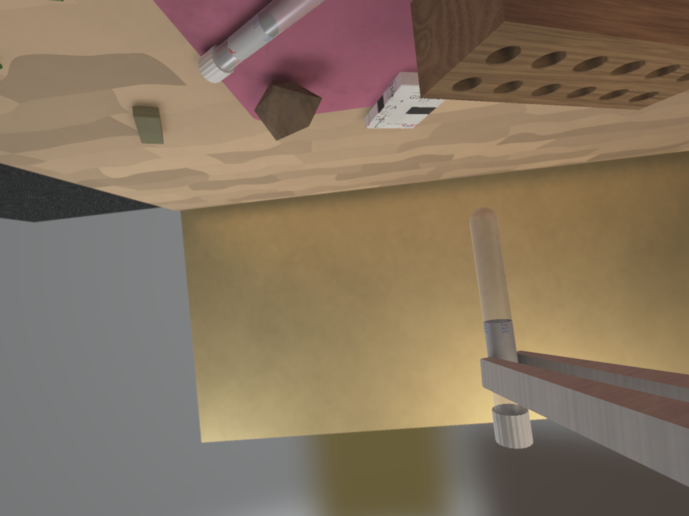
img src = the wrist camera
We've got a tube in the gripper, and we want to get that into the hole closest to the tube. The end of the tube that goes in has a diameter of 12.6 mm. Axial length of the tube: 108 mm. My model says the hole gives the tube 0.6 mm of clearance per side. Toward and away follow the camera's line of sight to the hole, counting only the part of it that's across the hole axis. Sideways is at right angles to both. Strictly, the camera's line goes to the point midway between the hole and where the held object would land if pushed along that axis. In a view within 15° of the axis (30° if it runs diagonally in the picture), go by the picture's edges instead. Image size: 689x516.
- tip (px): (481, 207)
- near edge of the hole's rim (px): (466, 79)
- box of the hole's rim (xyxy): [452, 78, 482, 91]
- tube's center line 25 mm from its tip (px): (488, 260)
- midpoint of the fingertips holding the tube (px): (499, 367)
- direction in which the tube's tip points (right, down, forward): [-0.11, -0.99, 0.06]

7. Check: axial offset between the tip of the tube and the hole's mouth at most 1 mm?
no
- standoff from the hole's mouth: 61.2 mm
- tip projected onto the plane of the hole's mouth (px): (467, 81)

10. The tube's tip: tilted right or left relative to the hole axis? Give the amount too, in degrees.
left, 1.4°

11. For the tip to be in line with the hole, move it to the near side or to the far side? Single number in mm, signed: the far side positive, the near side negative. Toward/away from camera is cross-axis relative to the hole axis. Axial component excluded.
4.2

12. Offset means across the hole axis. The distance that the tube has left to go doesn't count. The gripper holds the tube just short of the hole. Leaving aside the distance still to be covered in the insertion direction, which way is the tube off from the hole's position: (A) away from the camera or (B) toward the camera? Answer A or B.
B

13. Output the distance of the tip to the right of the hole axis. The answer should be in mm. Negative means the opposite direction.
0.3

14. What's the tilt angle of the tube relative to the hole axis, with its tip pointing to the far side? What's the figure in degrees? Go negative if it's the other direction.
1.6
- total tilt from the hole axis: 2.1°
